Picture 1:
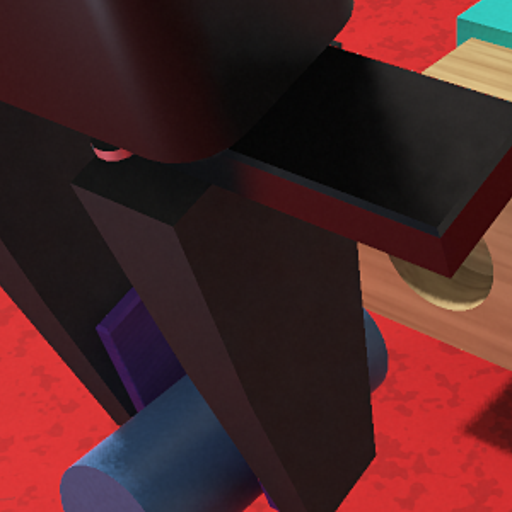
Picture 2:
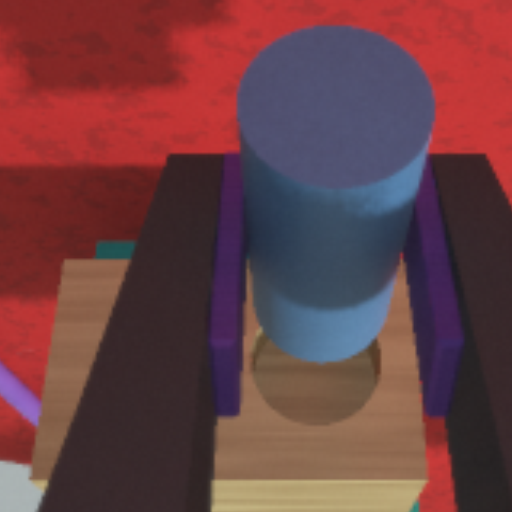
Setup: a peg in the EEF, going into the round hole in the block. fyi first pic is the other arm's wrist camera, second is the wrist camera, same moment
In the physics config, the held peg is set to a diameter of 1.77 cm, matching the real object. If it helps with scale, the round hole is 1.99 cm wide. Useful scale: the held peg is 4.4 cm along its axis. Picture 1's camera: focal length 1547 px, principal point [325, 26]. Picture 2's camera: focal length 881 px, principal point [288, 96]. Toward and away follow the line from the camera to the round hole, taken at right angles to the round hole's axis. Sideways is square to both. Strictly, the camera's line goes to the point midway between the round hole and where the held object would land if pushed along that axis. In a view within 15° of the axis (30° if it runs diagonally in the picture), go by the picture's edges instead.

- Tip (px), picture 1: [336, 337]
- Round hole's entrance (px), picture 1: [436, 251]
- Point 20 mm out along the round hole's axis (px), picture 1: [356, 320]
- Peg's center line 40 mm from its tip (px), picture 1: [134, 510]
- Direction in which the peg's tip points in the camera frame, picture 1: [0.61, -0.38, 0.69]
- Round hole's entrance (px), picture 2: [315, 358]
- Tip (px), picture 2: [320, 294]
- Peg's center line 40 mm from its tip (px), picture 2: [333, 124]
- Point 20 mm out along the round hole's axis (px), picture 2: [319, 308]
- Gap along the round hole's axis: 24.6 mm
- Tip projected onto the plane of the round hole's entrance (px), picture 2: [315, 358]
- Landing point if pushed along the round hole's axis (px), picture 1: [436, 251]
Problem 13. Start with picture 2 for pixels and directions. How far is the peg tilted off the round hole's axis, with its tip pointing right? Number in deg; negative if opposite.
0
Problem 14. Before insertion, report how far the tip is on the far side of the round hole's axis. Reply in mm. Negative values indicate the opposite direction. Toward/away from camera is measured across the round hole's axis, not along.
0.0
